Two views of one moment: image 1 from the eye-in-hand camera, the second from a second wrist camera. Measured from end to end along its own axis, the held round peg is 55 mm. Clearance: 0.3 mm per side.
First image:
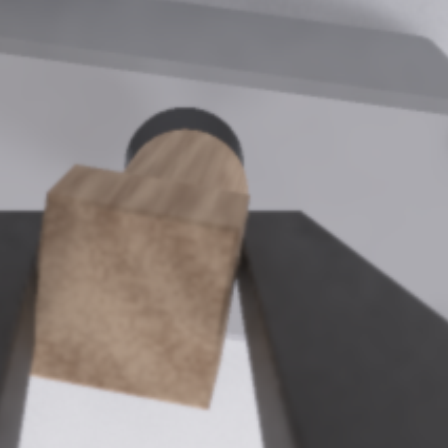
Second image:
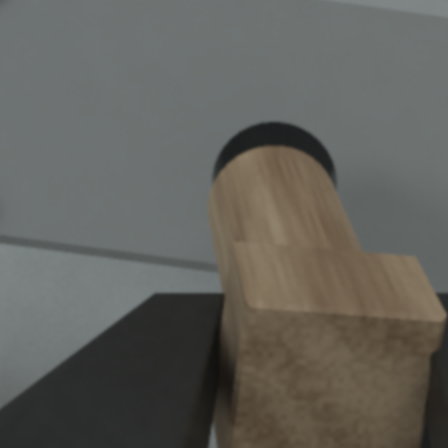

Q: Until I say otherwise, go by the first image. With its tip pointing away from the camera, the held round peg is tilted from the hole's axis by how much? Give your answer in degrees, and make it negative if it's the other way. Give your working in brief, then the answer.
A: Tip at (187, 187)
50 mm back along its center line: (135, 291)
If it were straight, that would be at (204, 341)
The difference has a component of 53.6 px closer to the camera
At about 8.97 px/mm, that's 53.6 / 8.97 = 6.0 mm
Its back end leans asin(6.0 / 50) = 7° that way, so its tip points farther from the camera
=> 7
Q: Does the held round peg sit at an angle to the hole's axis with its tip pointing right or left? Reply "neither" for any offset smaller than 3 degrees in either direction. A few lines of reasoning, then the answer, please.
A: Tip at (187, 187)
50 mm back along its center line: (135, 291)
If it were straight, that would be at (204, 341)
The difference has a component of 63.1 px left
At about 9.79 px/mm, that's 63.1 / 9.79 = 6.4 mm
Its back end leans asin(6.4 / 50) = 7° that way, so its tip points right
=> right
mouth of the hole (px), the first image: (184, 165)
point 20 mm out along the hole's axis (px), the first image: (188, 210)
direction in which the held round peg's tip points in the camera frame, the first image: [0.14, -0.26, 0.96]
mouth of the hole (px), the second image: (274, 183)
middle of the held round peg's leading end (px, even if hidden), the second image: (270, 202)
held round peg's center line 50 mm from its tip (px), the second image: (326, 378)
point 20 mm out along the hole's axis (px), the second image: (269, 221)
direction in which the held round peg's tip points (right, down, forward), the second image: [-0.14, -0.43, 0.89]
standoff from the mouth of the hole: 10.5 mm
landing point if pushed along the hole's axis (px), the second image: (273, 183)
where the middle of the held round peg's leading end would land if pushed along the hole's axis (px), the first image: (185, 164)
